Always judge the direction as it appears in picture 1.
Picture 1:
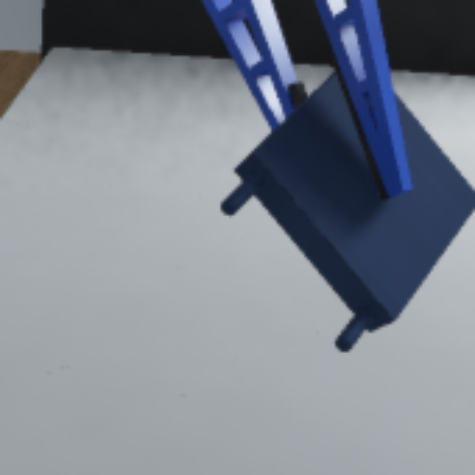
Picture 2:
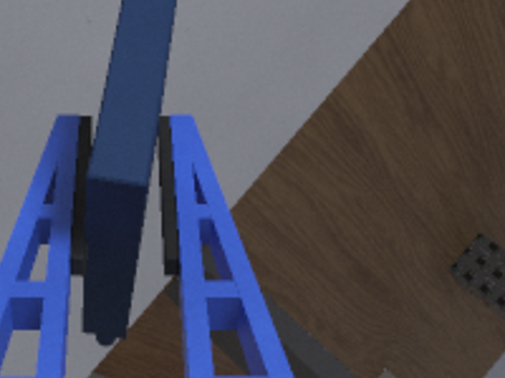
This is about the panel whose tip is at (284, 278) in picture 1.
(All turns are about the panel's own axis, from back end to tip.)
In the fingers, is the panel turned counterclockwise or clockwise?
counterclockwise
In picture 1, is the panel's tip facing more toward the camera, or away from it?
toward
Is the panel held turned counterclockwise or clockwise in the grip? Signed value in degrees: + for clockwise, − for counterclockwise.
-8.6
